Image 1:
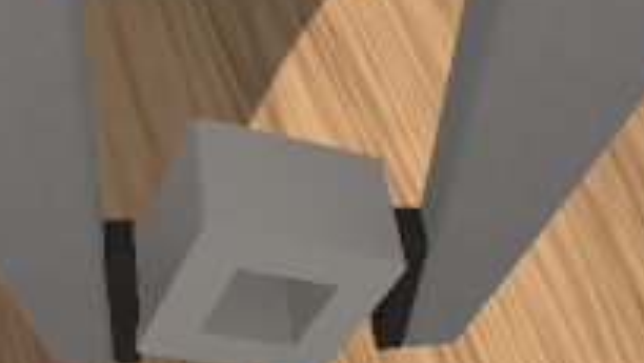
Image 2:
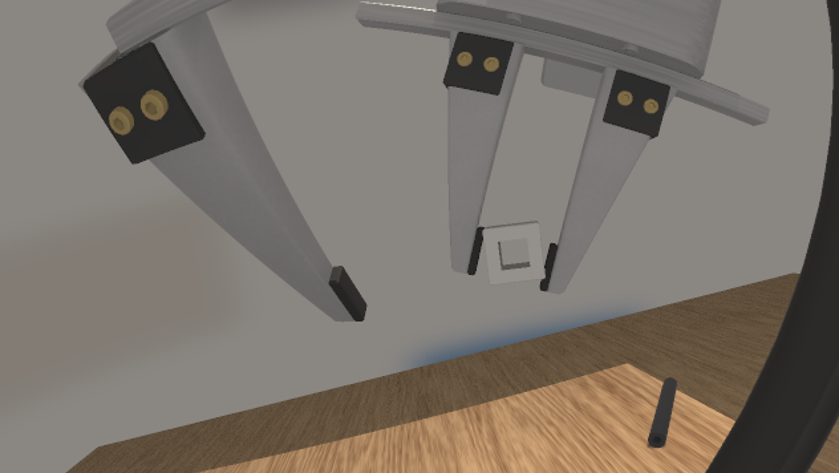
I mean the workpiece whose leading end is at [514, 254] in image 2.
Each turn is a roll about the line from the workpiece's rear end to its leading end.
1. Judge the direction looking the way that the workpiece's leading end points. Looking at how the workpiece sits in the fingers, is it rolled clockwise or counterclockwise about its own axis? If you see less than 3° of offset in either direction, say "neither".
clockwise

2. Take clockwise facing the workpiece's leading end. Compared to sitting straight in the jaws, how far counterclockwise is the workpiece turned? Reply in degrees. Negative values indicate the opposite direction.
20

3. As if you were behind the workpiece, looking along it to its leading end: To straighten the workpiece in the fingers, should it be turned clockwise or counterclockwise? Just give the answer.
counterclockwise
